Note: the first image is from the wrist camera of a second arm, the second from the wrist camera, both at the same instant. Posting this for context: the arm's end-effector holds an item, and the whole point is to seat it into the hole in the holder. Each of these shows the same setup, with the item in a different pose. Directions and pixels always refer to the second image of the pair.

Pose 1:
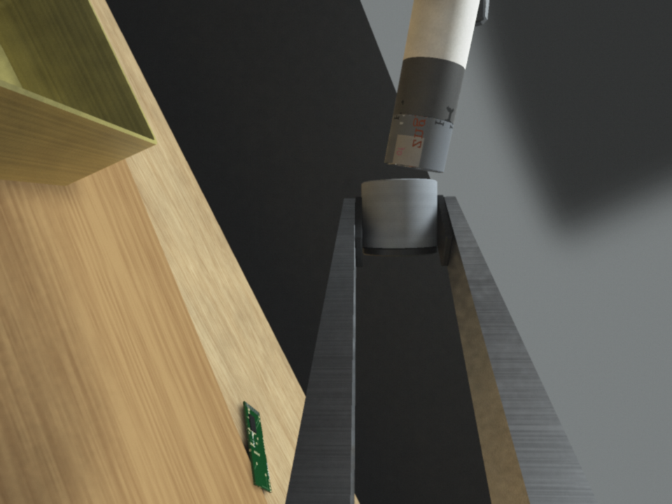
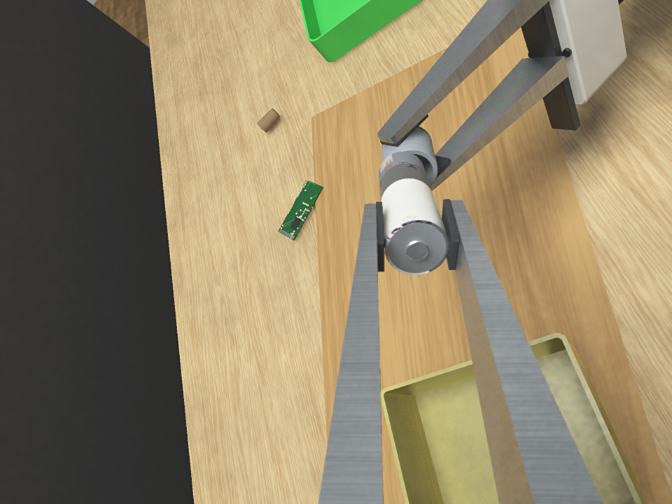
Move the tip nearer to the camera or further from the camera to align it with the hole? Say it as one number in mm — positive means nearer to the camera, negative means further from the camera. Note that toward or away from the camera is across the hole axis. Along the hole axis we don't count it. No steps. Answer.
-4.2

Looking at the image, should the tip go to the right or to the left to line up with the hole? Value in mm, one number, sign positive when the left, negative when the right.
-4.2

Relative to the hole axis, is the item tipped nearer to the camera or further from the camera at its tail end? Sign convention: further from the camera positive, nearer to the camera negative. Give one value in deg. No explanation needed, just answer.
-12

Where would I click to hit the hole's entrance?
(410, 173)

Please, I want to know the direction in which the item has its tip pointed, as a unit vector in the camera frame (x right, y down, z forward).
[0.04, -0.52, 0.85]

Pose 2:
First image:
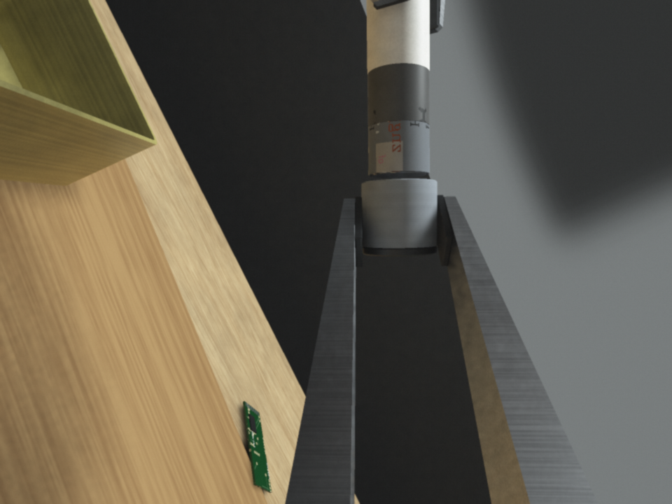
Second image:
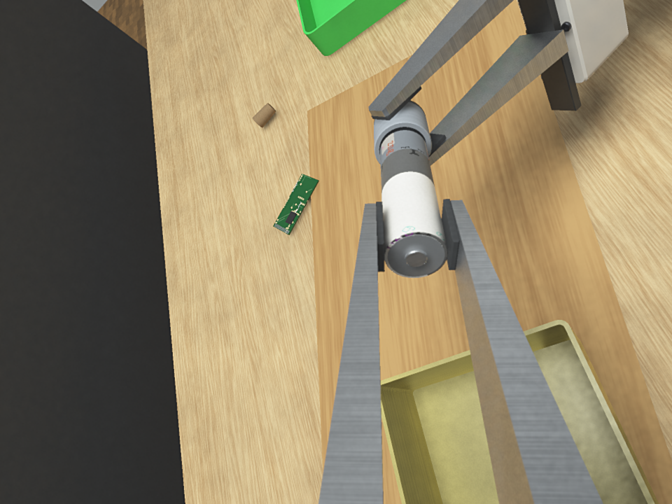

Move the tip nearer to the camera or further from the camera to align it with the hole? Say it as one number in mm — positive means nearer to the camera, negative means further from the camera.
0.0

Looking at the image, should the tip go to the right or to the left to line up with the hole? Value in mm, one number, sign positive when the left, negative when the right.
0.0

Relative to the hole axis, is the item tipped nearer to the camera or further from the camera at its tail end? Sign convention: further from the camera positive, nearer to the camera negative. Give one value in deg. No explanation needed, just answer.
0

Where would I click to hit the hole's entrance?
(402, 148)

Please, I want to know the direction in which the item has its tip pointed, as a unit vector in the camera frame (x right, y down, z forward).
[0.04, -0.68, 0.73]

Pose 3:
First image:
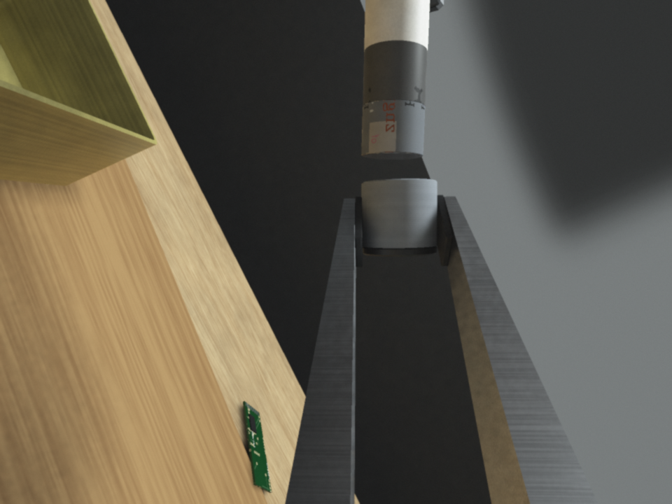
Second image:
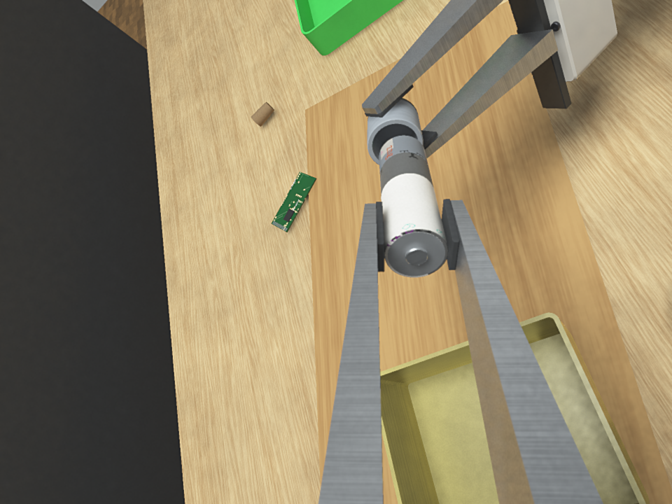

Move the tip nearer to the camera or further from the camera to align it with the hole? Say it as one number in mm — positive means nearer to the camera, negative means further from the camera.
1.6

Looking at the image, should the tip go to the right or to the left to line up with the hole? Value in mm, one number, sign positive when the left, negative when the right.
2.5

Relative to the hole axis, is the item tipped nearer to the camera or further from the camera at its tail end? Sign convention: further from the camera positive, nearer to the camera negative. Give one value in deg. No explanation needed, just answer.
-3

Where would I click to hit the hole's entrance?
(395, 145)

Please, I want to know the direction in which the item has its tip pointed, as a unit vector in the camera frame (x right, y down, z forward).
[0.04, -0.64, 0.77]

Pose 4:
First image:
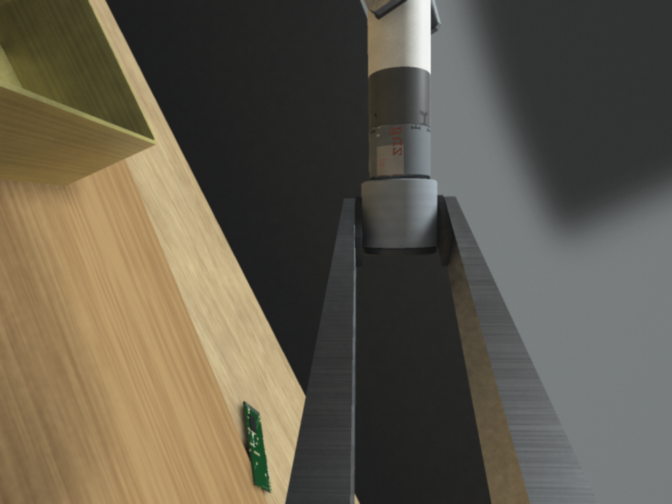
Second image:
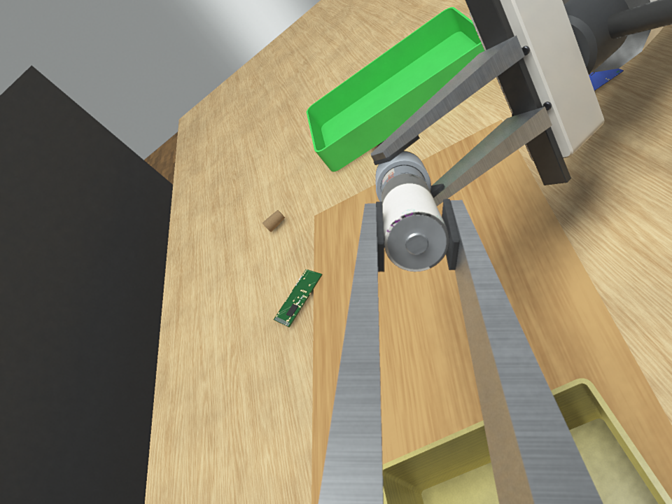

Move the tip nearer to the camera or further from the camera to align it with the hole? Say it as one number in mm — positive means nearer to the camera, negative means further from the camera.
-0.3

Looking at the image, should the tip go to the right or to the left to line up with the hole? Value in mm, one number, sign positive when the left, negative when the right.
-0.1

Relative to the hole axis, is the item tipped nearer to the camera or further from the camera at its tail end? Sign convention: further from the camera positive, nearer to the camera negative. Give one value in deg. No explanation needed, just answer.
0

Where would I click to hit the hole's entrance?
(403, 187)

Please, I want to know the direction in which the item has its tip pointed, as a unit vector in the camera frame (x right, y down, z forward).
[0.06, -0.40, 0.91]

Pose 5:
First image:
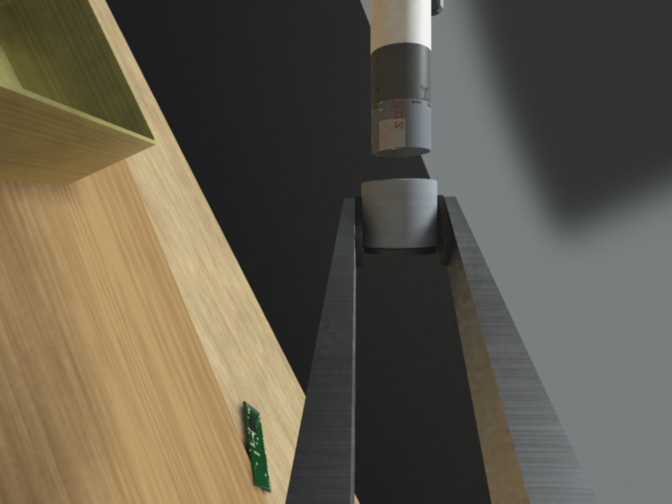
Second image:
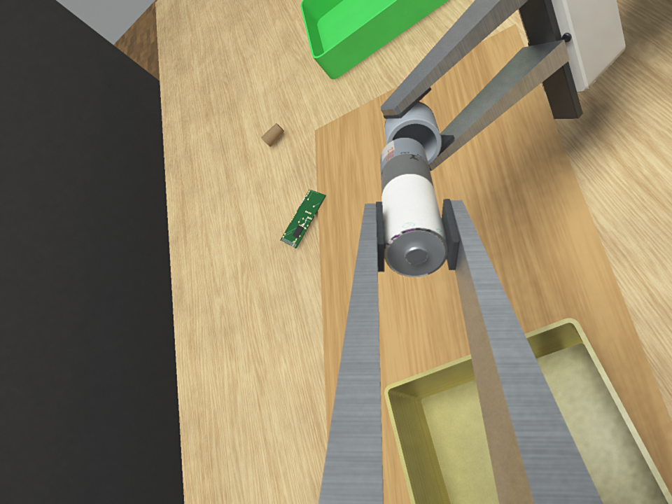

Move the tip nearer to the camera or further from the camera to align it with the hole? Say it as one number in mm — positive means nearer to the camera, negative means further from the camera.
0.4

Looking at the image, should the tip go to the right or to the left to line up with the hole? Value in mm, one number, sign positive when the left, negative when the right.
-5.8

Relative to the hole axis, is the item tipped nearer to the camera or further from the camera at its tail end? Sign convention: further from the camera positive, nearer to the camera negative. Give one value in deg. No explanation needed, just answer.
0

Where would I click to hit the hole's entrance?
(413, 145)

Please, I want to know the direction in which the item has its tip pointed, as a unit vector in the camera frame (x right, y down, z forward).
[0.05, -0.62, 0.78]
